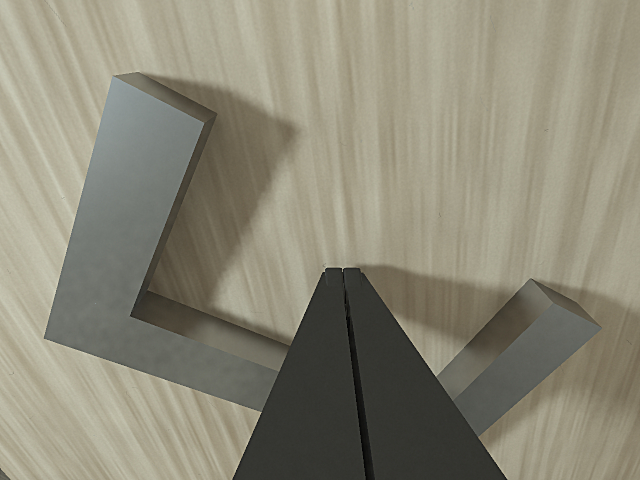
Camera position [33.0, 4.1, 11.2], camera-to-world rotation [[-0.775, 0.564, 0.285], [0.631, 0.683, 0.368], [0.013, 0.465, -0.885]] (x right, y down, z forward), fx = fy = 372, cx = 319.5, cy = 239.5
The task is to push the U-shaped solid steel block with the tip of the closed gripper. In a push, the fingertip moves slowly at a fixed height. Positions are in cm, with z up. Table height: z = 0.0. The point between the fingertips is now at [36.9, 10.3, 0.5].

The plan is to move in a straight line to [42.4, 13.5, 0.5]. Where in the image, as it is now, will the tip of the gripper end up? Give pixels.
[283, 401]

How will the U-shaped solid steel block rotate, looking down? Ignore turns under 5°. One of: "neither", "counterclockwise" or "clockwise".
neither

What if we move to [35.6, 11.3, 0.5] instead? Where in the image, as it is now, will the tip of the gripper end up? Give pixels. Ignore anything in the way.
[388, 281]
